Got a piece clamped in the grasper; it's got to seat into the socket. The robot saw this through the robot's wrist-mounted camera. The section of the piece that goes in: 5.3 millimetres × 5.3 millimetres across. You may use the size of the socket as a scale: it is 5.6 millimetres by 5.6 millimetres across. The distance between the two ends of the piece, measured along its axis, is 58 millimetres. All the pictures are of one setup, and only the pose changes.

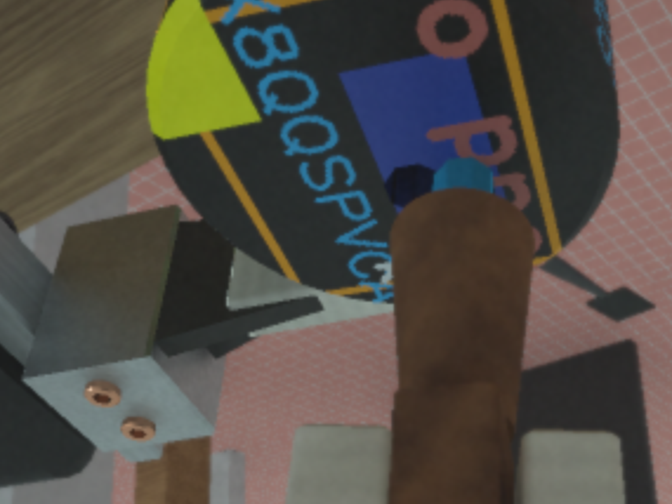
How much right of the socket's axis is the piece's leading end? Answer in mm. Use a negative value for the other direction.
4
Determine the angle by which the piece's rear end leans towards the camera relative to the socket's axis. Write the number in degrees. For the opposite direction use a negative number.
0
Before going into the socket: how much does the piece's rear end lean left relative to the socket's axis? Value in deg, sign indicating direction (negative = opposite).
0
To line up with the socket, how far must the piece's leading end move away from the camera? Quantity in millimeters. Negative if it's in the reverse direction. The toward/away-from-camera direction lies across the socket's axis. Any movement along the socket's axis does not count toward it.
2
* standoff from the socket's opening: 0 mm

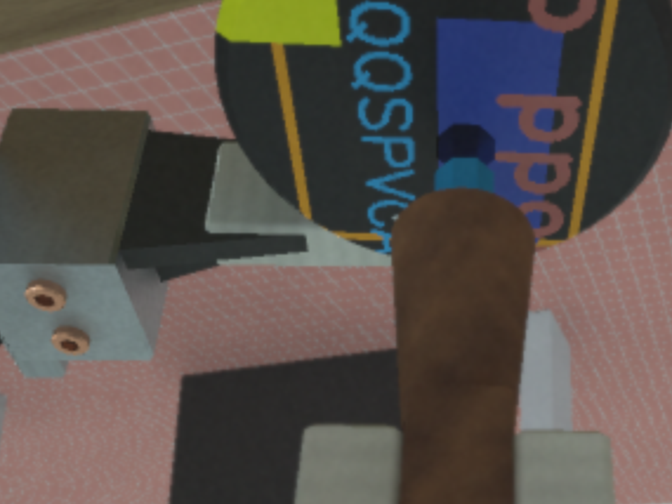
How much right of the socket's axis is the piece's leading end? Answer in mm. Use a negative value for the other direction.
0
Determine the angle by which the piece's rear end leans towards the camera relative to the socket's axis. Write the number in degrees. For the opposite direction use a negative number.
0
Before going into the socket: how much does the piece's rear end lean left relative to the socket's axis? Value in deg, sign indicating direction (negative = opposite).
0
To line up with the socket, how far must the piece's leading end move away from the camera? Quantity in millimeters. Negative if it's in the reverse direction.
0
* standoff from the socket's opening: 4 mm

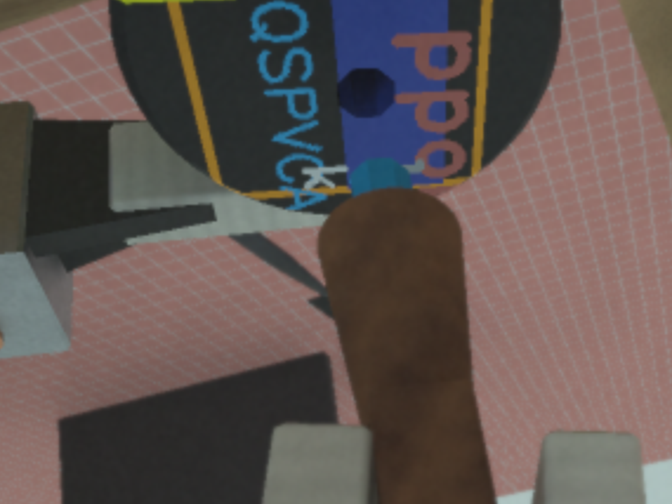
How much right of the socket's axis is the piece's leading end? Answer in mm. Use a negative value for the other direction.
0
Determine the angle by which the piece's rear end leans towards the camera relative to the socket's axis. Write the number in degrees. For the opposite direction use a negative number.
0
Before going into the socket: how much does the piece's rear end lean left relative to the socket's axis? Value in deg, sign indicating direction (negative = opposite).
0
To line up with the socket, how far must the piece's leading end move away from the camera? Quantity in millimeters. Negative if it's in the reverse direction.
0
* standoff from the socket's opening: 12 mm

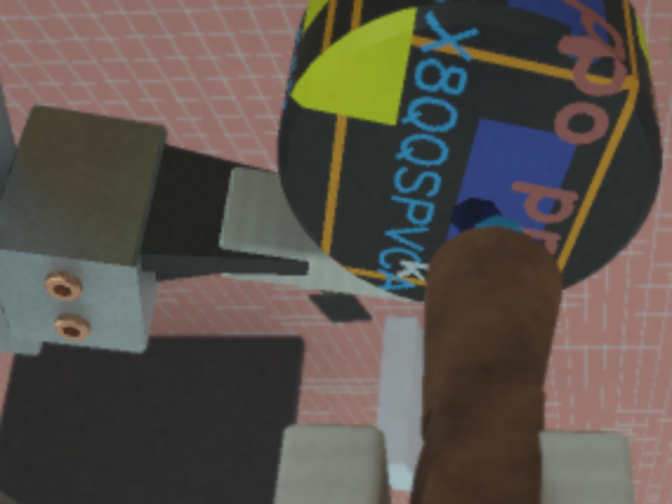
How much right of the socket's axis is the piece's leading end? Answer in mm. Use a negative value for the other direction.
2
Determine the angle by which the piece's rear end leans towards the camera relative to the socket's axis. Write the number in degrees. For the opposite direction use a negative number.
13
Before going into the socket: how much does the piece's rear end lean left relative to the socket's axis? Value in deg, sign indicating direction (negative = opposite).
4
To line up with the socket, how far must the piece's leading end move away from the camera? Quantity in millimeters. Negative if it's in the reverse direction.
9
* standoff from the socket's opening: 12 mm

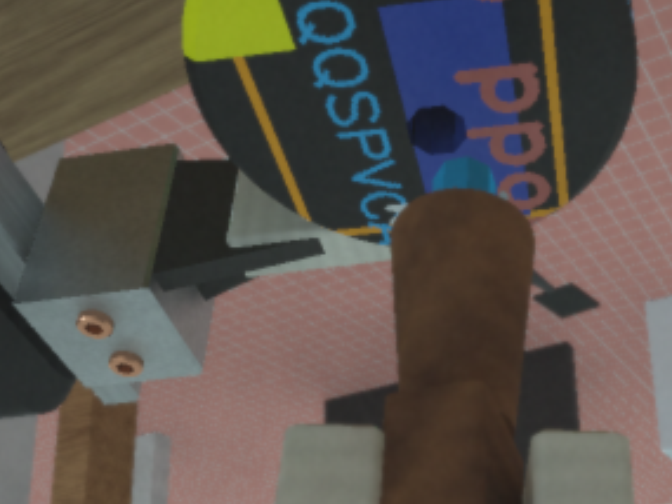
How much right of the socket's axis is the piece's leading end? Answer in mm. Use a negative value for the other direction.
3
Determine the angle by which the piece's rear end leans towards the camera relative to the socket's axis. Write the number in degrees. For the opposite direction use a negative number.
0
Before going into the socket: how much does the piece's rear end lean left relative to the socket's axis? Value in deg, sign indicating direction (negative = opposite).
0
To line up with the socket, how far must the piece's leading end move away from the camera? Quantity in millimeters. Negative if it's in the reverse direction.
1
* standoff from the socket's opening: 7 mm

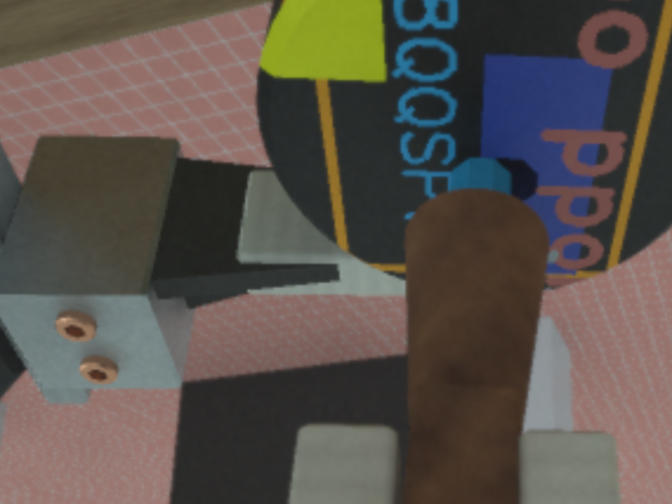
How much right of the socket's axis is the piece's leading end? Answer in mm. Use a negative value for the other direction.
-2
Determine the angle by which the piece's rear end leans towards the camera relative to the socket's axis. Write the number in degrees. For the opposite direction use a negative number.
0
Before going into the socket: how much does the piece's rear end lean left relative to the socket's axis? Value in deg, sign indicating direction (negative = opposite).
2
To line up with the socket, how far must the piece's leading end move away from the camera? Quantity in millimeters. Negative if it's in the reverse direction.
1
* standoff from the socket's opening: 1 mm
